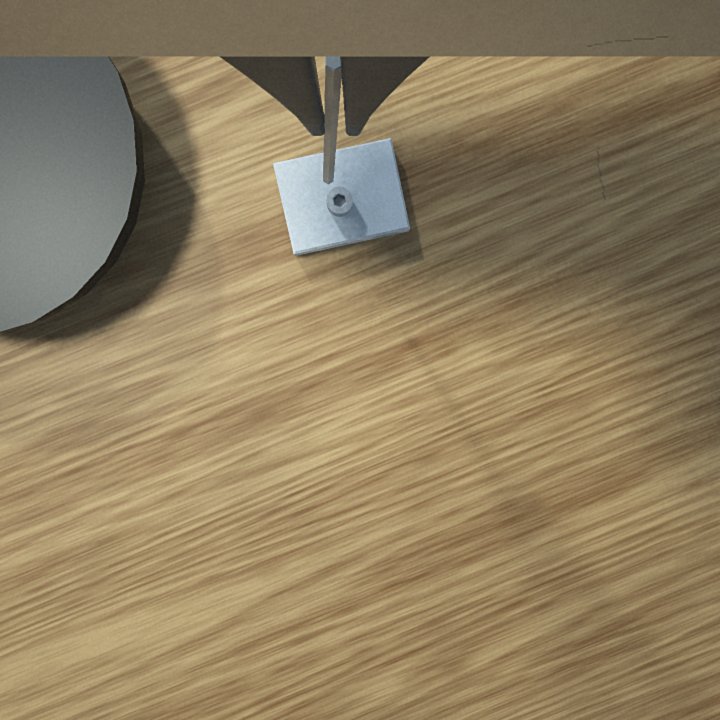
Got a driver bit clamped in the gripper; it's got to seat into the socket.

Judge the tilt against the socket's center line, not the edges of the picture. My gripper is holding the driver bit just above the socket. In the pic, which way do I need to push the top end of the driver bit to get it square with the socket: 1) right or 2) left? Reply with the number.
2
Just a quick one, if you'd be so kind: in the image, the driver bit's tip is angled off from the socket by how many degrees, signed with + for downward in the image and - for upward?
+5°
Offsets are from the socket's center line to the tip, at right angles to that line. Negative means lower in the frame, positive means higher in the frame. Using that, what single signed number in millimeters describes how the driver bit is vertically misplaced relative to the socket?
+2.6 mm
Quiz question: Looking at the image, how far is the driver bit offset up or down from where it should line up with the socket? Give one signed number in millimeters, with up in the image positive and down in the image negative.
+2.6 mm
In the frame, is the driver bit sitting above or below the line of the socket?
Above
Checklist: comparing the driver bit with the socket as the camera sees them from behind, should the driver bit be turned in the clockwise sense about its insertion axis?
No
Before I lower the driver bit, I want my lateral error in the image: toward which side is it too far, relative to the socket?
The left.
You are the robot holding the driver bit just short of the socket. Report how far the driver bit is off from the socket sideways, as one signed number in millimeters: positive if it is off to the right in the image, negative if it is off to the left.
-3.1 mm
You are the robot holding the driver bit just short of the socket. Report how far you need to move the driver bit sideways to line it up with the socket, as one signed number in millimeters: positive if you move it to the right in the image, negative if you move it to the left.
+3.1 mm
